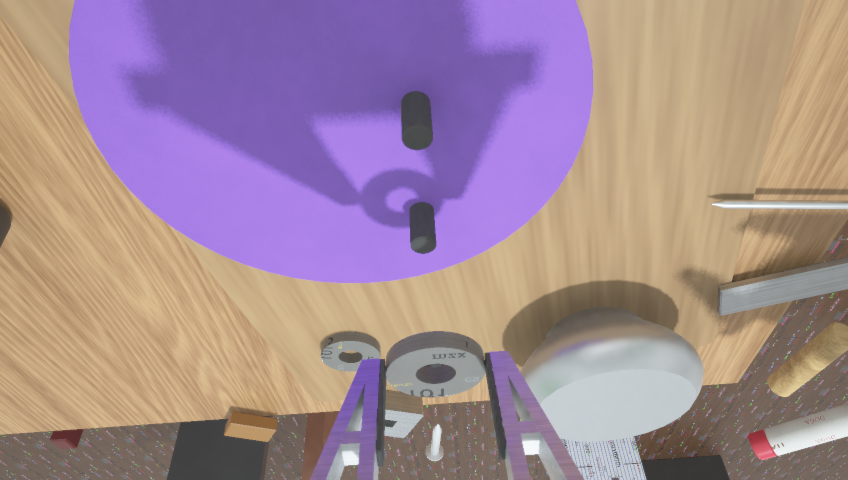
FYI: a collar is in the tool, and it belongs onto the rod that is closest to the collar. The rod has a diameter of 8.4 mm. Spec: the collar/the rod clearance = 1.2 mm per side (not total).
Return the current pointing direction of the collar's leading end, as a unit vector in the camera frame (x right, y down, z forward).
[-0.04, -0.74, 0.67]
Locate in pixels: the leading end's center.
x=434, y=357
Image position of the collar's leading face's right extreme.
x=483, y=354
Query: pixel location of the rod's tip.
x=423, y=246
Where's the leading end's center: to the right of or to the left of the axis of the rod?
Right
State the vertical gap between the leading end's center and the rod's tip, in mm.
40.7 mm
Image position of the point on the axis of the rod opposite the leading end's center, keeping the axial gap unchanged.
x=429, y=357
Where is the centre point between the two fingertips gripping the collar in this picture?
x=435, y=362
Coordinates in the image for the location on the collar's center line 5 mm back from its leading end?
x=435, y=373
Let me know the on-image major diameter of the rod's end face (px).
22 px
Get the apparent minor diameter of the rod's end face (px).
15 px
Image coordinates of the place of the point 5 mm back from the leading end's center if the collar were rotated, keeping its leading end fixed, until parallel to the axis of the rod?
x=435, y=373
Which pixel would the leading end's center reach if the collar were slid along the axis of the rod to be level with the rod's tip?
x=428, y=246
